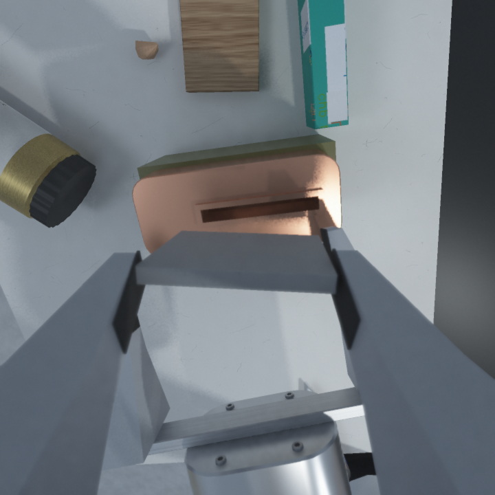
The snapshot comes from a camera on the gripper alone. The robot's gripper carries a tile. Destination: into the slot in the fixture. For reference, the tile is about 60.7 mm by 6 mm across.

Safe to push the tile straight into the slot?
Not yet. Tilt the tile's rear end 3.4° right and 6.4° farther from the camera, pivoting on its leading end. Twist it 7.9° counterclockwise, as seen from its rear end. Shift the tile 0.0038 m right and 0.0051 m closer to the camera. Then push it straight in.
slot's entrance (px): x=259, y=209
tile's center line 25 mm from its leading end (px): x=242, y=255
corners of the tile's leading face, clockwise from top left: x=181, y=230, x=318, y=235, x=317, y=248, x=182, y=243
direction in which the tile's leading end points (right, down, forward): [0.10, -0.25, 0.96]
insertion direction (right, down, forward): [0.05, -0.36, 0.93]
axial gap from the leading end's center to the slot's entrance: 0.0316 m
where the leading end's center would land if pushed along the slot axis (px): x=251, y=218
